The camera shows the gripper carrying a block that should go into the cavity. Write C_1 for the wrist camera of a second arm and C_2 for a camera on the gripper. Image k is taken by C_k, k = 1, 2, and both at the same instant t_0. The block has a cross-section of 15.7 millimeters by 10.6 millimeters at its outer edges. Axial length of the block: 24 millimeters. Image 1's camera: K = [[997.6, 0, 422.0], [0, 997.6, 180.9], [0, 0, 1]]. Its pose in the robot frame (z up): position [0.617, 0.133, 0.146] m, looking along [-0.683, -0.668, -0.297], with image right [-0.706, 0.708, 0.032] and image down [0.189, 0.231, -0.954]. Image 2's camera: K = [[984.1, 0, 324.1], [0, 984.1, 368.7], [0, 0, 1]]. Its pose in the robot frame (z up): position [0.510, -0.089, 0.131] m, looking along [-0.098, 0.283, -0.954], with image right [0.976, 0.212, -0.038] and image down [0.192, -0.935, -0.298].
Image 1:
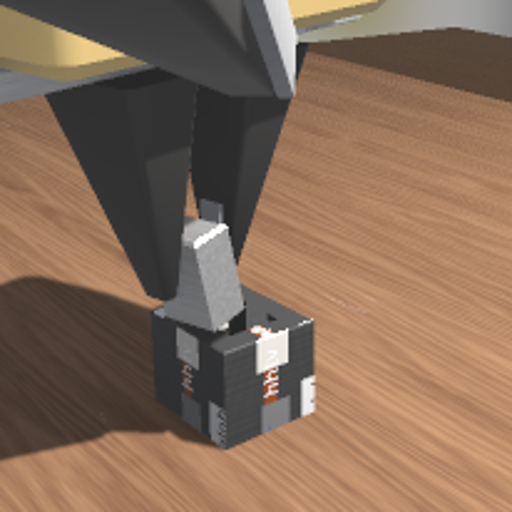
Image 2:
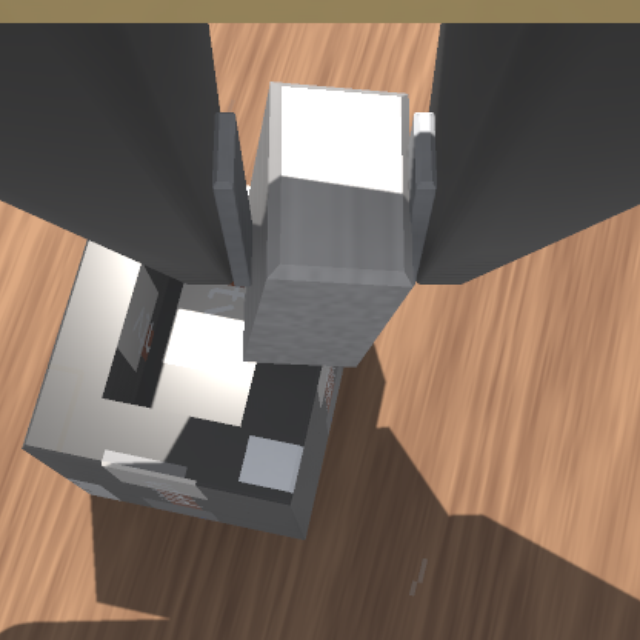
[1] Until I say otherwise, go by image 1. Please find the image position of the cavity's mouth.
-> x=232, y=314
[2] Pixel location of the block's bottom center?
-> x=205, y=315
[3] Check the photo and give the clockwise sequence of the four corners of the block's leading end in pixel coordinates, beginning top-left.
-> x=171, y=318, x=197, y=299, x=240, y=312, x=214, y=332
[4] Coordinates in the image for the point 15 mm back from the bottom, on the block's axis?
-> x=193, y=260
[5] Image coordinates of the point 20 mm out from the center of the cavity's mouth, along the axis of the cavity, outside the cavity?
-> x=230, y=239
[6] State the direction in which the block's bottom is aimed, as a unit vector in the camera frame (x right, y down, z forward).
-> [0.10, 0.90, 0.43]
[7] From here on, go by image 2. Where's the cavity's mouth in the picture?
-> x=195, y=321
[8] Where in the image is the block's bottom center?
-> x=299, y=287
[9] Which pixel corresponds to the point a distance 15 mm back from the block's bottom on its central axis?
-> x=323, y=225
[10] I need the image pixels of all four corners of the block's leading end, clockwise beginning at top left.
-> x=254, y=217, x=345, y=223, x=345, y=360, x=251, y=356
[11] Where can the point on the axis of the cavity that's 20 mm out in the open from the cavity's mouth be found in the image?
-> x=154, y=236
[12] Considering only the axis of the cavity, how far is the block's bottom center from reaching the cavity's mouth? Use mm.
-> 4.3 mm
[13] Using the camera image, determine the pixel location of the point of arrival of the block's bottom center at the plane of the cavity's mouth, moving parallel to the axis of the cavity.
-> x=302, y=304
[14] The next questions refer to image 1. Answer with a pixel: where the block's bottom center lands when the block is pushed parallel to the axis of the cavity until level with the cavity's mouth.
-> x=206, y=331
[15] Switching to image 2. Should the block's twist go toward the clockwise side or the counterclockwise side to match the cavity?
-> clockwise
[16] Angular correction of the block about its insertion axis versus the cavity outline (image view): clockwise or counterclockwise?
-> clockwise
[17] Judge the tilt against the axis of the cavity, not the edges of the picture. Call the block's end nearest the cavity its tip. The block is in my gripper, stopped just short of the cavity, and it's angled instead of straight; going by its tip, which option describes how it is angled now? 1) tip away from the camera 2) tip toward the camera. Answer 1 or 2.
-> 1
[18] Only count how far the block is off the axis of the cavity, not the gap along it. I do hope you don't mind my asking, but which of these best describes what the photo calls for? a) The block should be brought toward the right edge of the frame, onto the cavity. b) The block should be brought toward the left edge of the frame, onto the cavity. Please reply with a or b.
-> b
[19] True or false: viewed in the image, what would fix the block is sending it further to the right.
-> False
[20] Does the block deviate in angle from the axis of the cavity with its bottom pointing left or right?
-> Left
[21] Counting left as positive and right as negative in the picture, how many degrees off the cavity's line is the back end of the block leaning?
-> -10°
